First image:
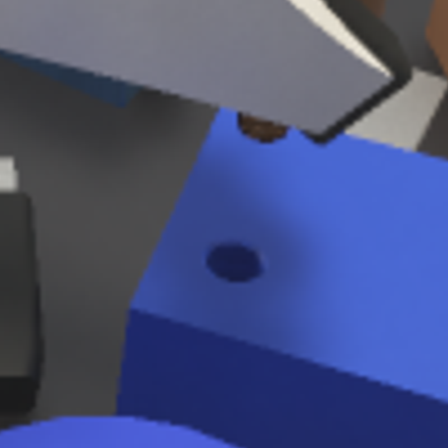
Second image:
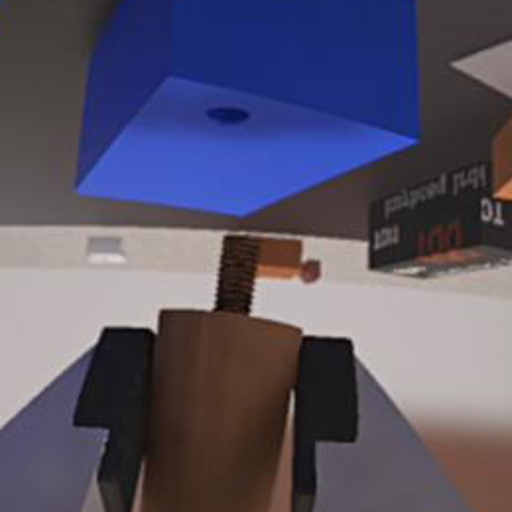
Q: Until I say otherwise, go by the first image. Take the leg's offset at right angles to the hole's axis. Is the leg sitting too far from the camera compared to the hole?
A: Yes

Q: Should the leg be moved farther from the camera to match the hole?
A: No

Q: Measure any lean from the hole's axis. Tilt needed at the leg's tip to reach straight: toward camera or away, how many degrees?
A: Toward, 5°

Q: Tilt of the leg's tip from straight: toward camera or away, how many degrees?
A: Away, 5°

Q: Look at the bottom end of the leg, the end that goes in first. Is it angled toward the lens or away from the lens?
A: away
